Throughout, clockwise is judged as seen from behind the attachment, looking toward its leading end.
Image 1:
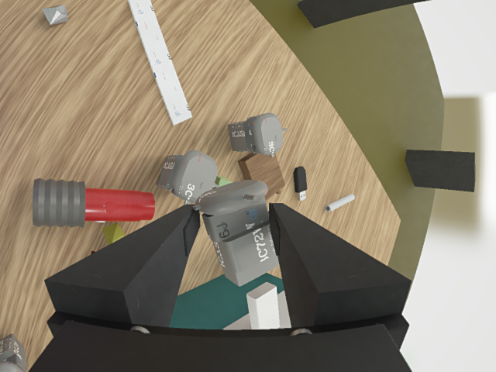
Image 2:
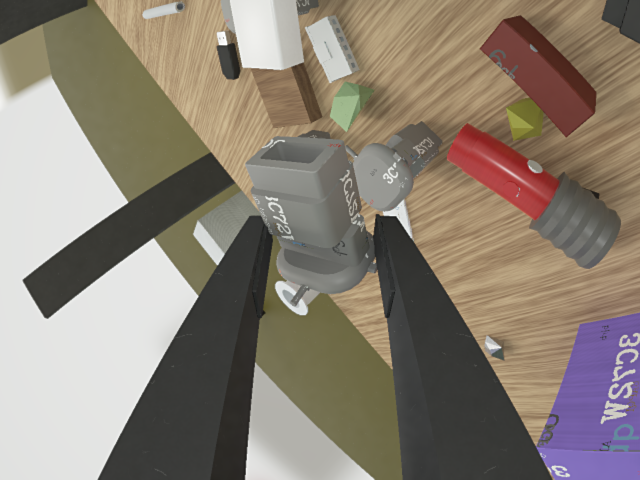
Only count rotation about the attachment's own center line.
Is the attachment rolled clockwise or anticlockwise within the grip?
Anticlockwise
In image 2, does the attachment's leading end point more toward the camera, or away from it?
Toward
